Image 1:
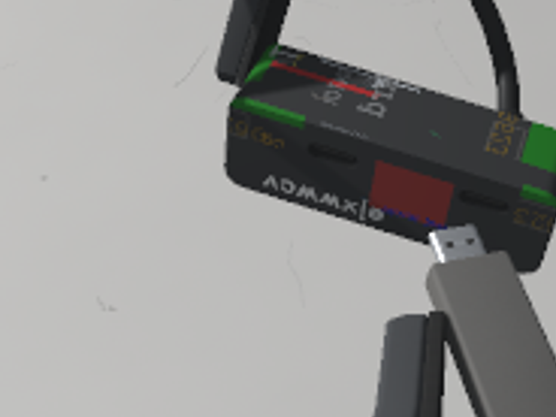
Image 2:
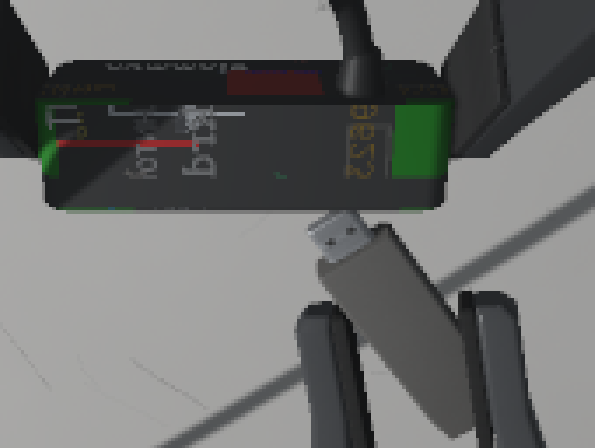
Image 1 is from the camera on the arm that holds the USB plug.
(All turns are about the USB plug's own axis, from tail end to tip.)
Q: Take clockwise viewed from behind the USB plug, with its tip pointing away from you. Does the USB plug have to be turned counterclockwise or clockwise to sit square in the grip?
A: counterclockwise
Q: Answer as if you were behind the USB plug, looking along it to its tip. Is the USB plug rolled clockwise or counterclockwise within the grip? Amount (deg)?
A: 14° clockwise
